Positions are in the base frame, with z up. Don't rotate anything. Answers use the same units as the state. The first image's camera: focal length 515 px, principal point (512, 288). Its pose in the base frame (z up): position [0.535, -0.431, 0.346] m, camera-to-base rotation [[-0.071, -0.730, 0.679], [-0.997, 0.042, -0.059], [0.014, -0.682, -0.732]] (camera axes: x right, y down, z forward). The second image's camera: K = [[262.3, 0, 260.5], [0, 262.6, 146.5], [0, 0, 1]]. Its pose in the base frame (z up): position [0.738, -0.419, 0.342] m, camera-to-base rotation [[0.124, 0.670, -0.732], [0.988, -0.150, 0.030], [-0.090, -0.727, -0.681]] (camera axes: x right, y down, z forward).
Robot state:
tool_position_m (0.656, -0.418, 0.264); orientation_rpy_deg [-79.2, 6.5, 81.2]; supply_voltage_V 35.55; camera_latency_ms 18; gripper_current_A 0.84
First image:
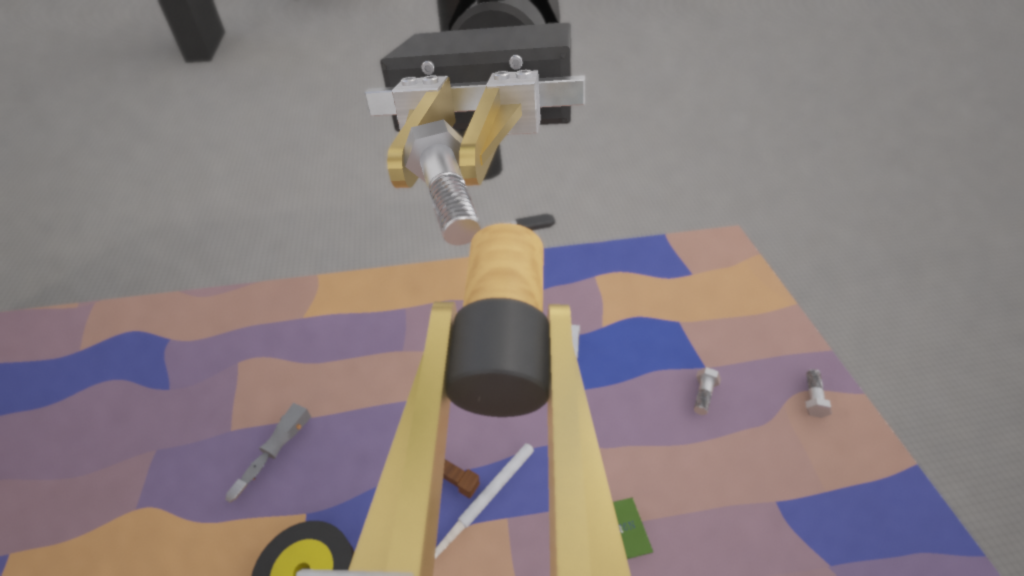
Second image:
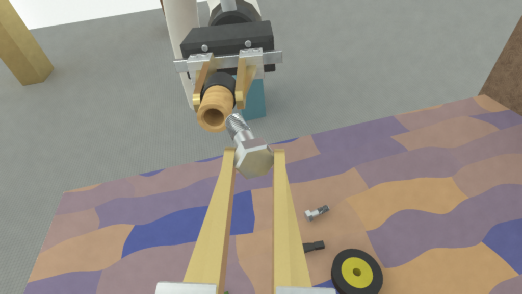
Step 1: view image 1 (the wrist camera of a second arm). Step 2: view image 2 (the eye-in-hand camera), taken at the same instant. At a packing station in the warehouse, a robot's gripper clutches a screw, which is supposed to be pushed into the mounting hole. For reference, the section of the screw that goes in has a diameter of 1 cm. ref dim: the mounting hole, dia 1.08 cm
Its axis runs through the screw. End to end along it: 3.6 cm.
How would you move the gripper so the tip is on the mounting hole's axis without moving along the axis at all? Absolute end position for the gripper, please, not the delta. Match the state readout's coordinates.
(0.655, -0.429, 0.264)
